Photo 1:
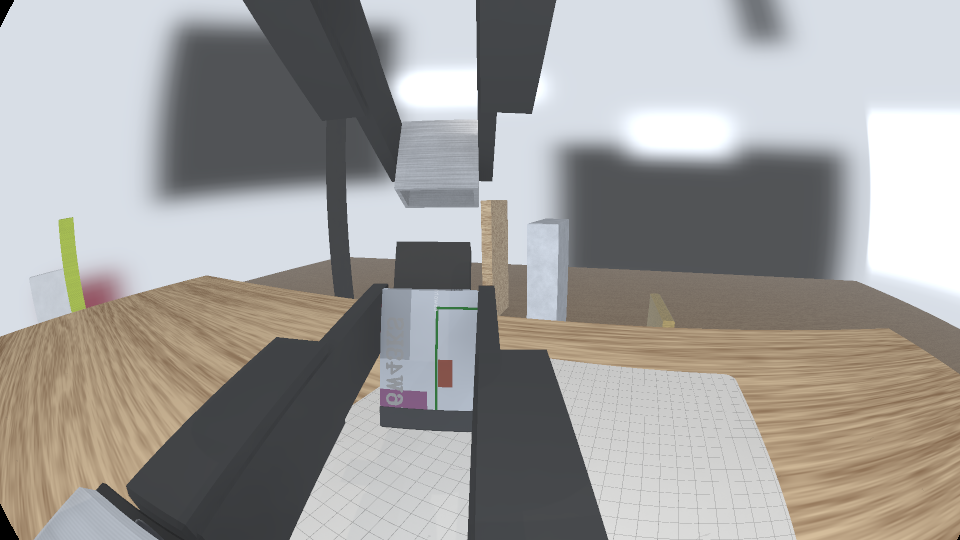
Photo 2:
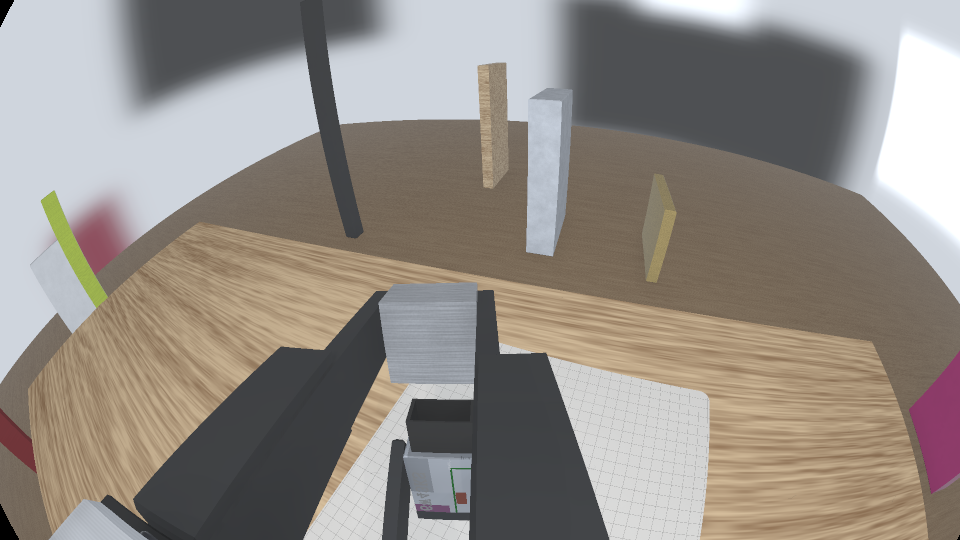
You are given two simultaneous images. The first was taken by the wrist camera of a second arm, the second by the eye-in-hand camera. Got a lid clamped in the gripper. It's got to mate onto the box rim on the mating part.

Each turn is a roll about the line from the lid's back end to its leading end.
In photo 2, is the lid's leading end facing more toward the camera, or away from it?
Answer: Away
